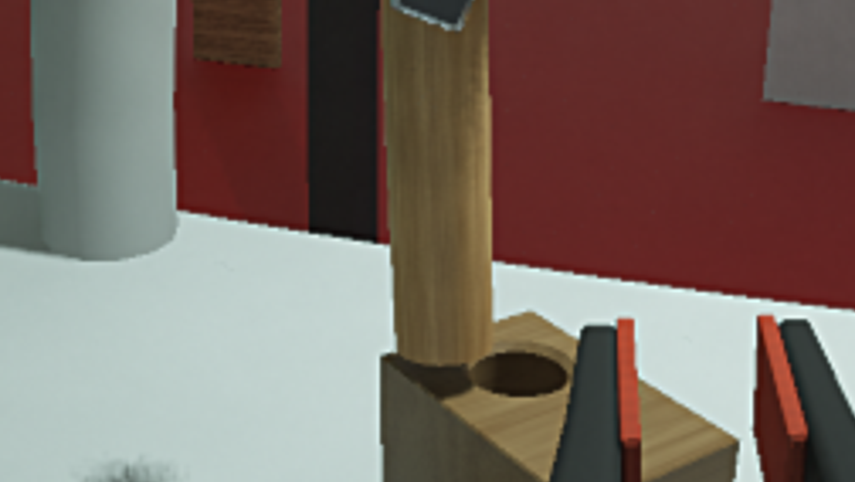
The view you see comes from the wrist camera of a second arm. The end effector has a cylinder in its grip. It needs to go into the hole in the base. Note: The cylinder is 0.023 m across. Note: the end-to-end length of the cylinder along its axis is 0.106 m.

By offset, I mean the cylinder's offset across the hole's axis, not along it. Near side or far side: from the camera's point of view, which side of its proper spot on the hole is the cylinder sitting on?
Near side
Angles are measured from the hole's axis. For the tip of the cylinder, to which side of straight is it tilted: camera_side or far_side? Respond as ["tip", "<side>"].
["tip", "camera_side"]
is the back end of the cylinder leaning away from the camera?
yes
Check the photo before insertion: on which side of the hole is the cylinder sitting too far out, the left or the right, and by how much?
The left, 17.6 mm
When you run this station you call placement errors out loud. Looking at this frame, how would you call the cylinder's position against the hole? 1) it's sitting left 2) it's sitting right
1
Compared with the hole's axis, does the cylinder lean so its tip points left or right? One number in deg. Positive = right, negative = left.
2.8
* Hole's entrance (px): [519, 367]
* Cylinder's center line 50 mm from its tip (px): [437, 136]
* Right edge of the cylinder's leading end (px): [494, 343]
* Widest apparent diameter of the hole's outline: 98 px
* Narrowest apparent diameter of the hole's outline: 48 px
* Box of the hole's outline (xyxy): [470, 344, 568, 392]
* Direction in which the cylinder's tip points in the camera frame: [0.00, 0.97, 0.24]
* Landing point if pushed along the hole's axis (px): [444, 372]
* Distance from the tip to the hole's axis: 18.0 mm
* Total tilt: 4.8 degrees
